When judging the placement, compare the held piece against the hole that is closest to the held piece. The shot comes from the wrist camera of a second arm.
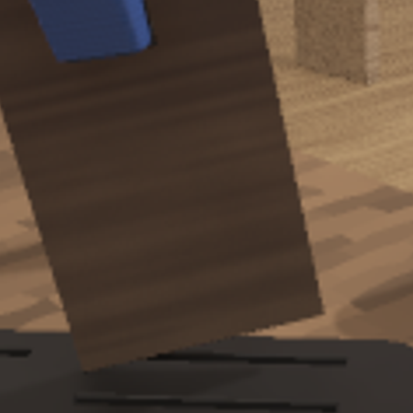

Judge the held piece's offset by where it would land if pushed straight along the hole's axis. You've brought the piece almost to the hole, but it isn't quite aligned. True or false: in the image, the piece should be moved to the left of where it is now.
False
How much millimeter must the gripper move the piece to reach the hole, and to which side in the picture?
3.2 mm to the right
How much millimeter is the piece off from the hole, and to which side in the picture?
3.2 mm to the left
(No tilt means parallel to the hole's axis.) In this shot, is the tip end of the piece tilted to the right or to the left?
It's tilted to the right.
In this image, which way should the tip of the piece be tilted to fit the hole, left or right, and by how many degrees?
Left, 8.8 degrees
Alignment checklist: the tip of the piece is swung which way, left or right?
right
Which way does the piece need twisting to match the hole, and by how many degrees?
Clockwise, 15.6°
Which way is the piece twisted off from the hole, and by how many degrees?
Counterclockwise, 15.6°
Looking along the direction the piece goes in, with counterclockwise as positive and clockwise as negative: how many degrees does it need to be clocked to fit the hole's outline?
-15.6°
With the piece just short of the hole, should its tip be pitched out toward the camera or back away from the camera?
Back away from the camera
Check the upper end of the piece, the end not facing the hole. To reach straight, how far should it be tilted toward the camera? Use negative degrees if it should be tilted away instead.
4.2°
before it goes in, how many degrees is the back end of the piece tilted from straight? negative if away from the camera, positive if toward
-4.2°
